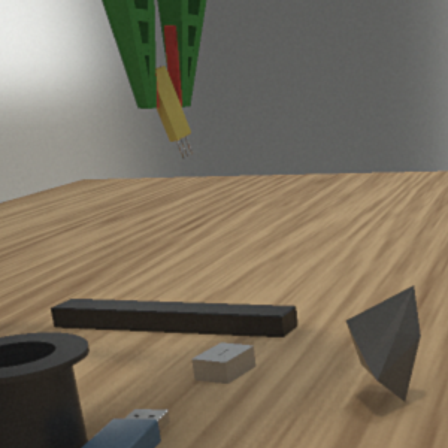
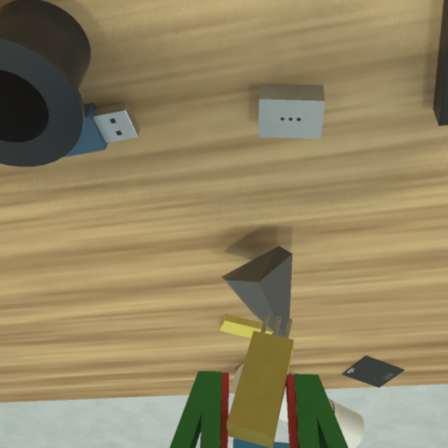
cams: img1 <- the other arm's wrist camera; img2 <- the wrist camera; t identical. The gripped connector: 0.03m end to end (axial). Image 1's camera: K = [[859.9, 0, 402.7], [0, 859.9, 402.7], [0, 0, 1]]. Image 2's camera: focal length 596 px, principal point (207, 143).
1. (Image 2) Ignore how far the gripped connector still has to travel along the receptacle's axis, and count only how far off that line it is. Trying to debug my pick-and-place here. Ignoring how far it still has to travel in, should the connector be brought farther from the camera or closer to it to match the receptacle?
Farther
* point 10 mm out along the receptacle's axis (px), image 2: (291, 139)
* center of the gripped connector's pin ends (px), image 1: (188, 156)
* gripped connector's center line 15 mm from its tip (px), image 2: (265, 371)
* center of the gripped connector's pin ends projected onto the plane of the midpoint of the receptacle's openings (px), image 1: (215, 355)
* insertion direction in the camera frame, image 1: [0.04, 0.92, 0.38]
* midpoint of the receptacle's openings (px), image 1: (223, 352)
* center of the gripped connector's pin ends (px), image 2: (278, 317)
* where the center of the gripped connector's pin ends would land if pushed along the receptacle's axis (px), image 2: (278, 116)
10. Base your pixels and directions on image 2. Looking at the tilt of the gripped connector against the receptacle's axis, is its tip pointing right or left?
right
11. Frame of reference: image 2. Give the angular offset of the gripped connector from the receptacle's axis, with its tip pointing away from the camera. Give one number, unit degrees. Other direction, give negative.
+11
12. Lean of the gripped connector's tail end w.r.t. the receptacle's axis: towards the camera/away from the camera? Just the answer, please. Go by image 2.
towards
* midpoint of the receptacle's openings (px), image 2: (290, 119)
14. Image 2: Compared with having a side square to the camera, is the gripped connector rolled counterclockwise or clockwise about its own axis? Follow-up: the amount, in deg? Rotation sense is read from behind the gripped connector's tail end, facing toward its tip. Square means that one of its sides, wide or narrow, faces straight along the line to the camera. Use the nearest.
6° counterclockwise
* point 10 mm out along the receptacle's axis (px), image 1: (219, 327)
